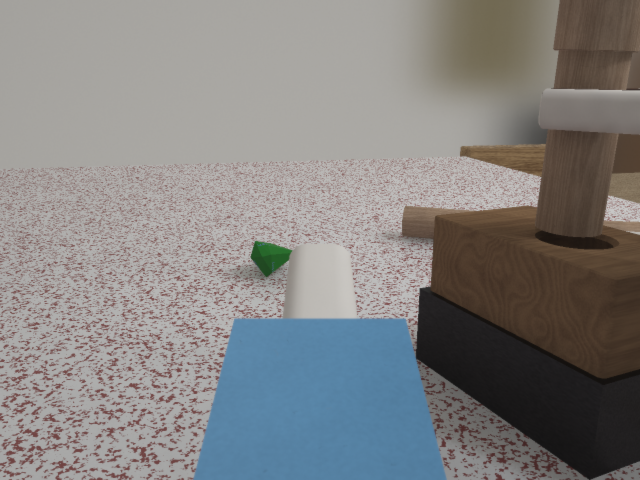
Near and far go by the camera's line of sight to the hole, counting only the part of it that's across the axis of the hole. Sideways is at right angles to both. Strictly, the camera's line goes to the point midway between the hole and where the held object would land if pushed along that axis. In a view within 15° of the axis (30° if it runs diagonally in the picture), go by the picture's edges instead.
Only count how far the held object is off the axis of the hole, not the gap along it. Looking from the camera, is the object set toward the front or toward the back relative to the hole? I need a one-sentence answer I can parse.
It is set toward the back.
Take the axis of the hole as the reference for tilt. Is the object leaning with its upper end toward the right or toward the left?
Its upper end is leaning toward the right.
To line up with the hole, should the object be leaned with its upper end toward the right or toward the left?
Its upper end should be leaned toward the left.
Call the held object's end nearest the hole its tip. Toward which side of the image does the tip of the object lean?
Left
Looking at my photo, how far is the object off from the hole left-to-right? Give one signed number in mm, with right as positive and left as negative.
-3.9 mm
